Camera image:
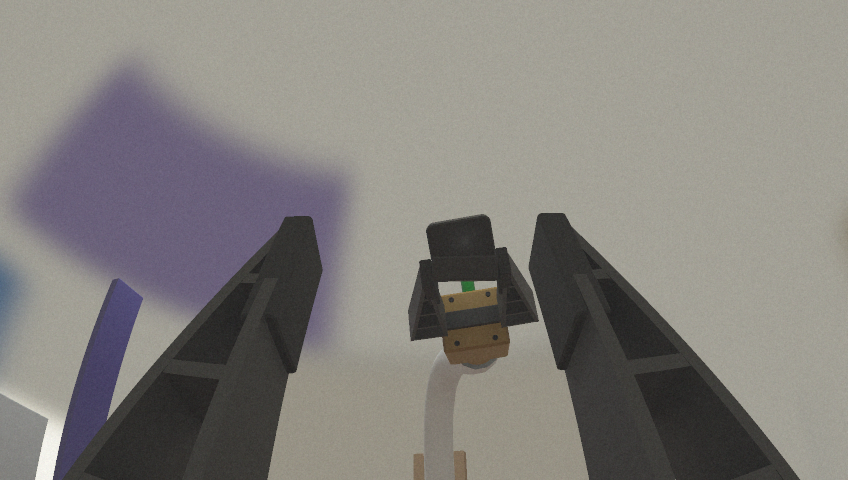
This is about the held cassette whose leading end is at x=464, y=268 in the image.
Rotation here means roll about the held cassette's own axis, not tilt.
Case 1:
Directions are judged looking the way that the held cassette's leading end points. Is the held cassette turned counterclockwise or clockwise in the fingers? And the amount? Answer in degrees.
8° counterclockwise
